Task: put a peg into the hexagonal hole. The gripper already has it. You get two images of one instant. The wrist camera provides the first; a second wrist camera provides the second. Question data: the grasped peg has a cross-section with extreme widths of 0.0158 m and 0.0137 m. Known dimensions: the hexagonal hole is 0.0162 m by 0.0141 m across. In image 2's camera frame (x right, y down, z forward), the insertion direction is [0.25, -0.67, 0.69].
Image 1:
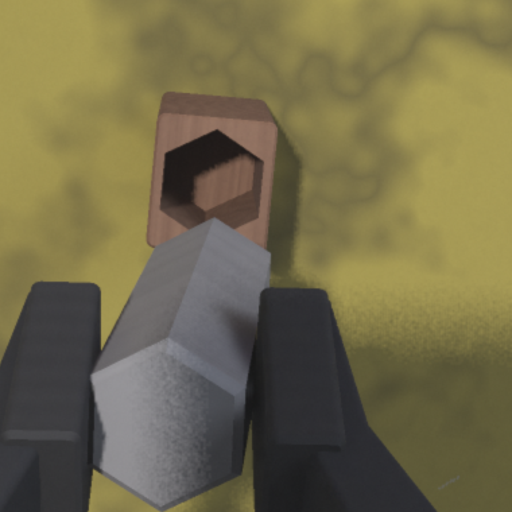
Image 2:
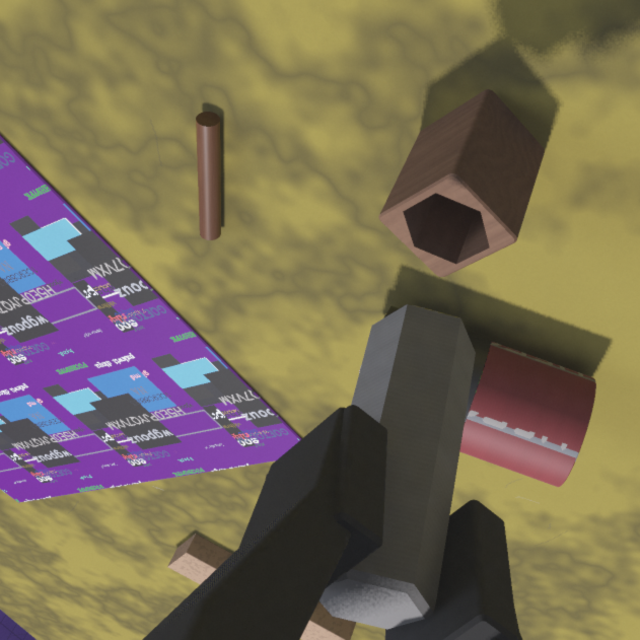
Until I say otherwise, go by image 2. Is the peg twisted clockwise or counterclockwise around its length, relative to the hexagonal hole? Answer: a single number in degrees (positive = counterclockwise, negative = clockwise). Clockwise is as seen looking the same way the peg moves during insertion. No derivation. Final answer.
3
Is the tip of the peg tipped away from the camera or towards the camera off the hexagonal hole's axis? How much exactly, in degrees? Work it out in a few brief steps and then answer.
If it were straight, the peg would be seen about 51° from end-on
It's seen about 53° from end-on
Its back end leans 53 - 51 = 2° away from the camera, so its tip points towards the camera
Final answer: 2° towards
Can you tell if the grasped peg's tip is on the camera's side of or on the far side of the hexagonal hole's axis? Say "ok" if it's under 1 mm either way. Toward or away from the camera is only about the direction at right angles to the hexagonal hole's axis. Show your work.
Tip at (424, 334), hexagonal hole at (446, 229)
Gap along the axis ≈ 27.4 mm
Pushed straight in, it lands at (470, 215)
Its miss has a component of 21.7 px towards the camera
Scale that way ≈ 4.23 px/mm
Offset = 21.7 / 4.23 = 5.1 mm
Final answer: camera's side
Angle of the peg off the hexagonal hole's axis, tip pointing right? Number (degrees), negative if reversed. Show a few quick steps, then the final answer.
Tip at (424, 334)
30 mm back along its center line: (385, 521)
If it were straight, that would be at (358, 510)
The difference has a component of 29.8 px right
At about 8.0 px/mm, that's 29.8 / 8.0 = 3.7 mm
Its back end leans asin(3.7 / 30) = 7° that way, so its tip points left
Final answer: -7
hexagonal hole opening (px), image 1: (211, 185)
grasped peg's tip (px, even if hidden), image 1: (212, 280)
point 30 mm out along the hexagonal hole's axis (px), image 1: (215, 236)
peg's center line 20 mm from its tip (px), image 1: (192, 341)
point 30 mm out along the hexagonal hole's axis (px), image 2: (393, 360)
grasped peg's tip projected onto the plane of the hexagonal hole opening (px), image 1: (209, 226)
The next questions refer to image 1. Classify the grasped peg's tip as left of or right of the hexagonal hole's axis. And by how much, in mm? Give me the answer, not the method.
0.3 mm left
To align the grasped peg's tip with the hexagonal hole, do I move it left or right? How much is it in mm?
0.3 mm right
